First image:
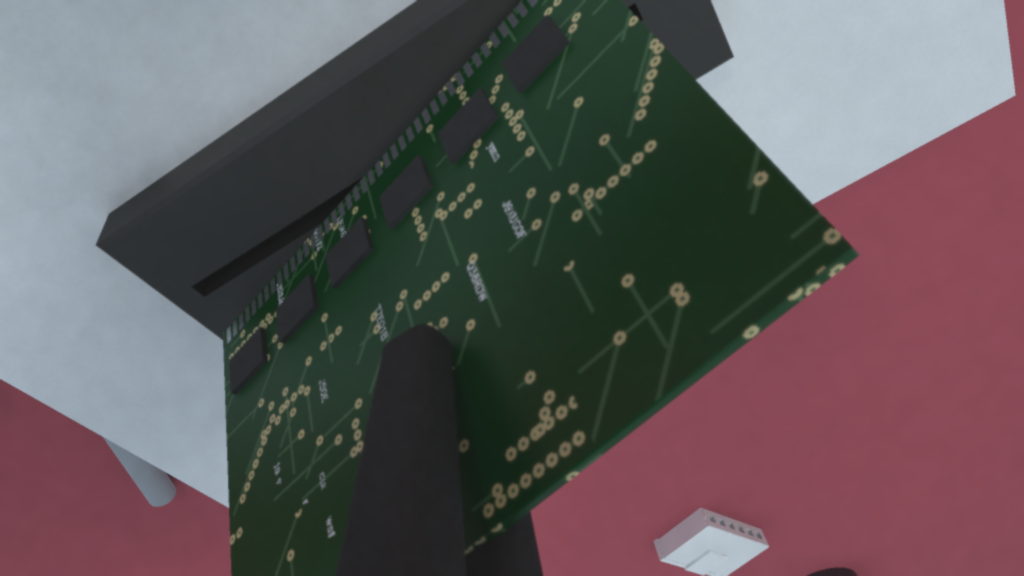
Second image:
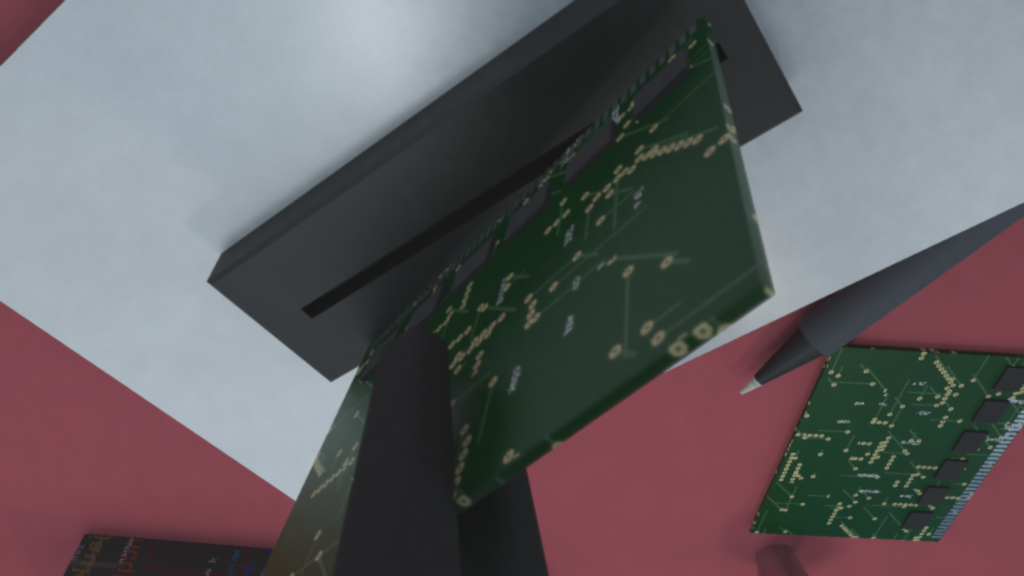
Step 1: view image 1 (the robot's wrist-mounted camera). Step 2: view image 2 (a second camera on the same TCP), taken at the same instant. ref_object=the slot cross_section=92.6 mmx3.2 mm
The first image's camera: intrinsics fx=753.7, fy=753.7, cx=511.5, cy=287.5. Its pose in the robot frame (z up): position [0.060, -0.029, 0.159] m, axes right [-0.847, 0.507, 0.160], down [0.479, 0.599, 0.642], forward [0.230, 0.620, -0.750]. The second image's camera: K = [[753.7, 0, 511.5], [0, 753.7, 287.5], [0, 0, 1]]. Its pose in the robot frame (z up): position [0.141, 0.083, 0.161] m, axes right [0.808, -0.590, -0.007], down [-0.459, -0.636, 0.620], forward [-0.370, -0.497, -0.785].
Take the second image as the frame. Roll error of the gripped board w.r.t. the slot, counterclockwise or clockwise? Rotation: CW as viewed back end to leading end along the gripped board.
counterclockwise
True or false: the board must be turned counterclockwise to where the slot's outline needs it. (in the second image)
False
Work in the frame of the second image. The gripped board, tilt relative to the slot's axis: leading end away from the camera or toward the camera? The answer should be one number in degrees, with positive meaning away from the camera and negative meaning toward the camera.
+3
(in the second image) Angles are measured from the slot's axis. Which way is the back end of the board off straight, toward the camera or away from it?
Toward the camera, by 3°.
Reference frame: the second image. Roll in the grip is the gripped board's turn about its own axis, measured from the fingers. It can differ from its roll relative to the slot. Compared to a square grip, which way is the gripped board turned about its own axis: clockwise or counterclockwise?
counterclockwise
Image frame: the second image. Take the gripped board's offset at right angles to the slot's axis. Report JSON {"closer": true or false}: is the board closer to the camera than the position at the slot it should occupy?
{"closer": false}
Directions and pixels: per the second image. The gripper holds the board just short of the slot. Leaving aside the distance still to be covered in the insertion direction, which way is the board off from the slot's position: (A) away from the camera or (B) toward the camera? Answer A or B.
A
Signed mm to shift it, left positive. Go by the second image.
3.8 mm
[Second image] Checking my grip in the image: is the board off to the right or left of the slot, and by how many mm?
Right, 3.8 mm
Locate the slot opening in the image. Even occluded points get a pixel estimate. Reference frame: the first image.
(400, 163)
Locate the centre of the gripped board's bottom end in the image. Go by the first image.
(378, 165)
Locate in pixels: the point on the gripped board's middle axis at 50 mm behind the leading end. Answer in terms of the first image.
(446, 395)
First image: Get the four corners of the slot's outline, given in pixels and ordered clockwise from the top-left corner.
(194, 284), (630, 5), (639, 22), (207, 295)
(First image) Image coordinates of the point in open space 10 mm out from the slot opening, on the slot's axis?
(403, 195)
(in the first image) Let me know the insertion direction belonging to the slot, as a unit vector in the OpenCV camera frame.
[-0.16, -0.64, 0.75]
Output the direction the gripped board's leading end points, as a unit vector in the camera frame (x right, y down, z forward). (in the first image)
[-0.29, -0.67, 0.68]
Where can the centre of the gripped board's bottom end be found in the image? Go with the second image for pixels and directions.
(509, 212)
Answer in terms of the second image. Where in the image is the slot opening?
(488, 198)
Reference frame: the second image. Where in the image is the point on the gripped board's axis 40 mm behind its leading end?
(465, 357)
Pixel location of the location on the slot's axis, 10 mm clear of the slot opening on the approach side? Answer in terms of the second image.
(486, 229)
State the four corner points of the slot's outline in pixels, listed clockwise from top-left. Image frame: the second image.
(303, 307), (714, 44), (723, 61), (314, 317)
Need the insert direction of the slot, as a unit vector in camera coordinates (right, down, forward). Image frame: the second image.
[0.01, -0.62, 0.78]
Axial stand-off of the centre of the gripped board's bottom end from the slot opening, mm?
2.7 mm
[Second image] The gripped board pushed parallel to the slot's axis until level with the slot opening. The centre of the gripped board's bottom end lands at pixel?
(509, 204)
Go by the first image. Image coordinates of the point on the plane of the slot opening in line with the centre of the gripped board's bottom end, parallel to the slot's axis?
(378, 157)
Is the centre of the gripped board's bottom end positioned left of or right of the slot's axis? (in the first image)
left
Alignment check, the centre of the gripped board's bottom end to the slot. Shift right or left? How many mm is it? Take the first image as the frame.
right, 3.7 mm
